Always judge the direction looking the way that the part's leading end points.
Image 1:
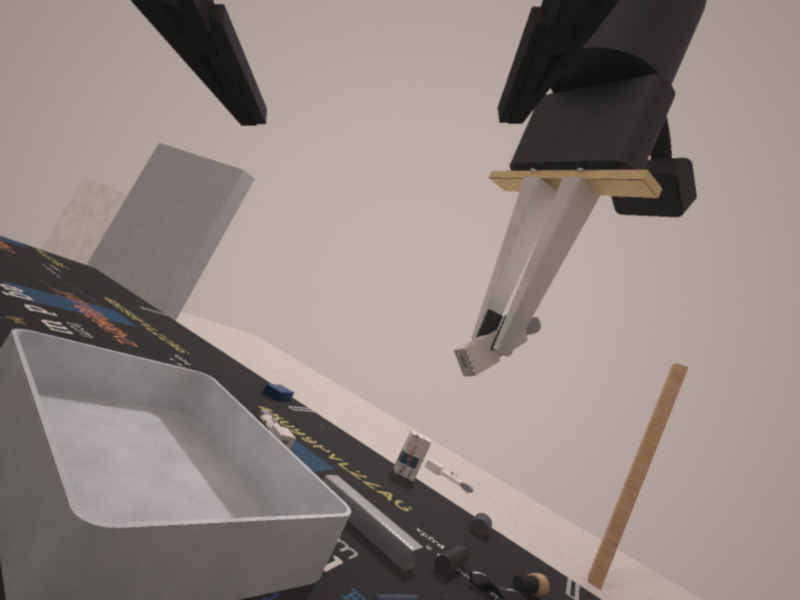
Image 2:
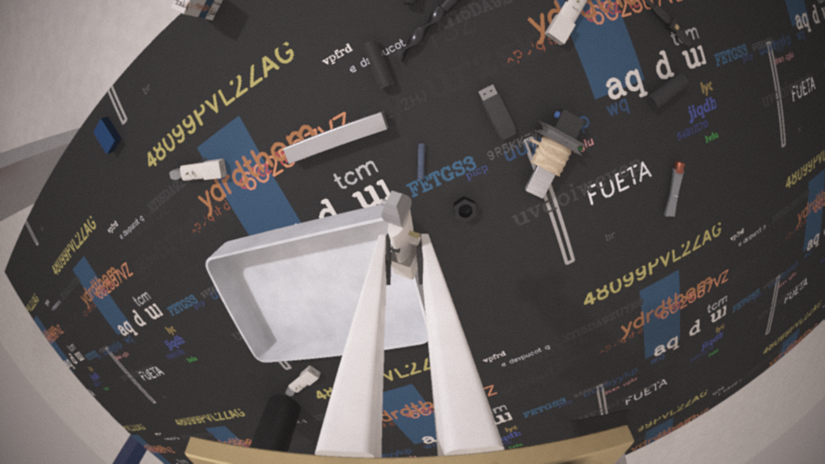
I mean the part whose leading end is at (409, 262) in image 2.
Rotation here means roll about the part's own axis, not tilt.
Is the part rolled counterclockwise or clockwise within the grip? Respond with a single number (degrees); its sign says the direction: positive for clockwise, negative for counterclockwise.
24
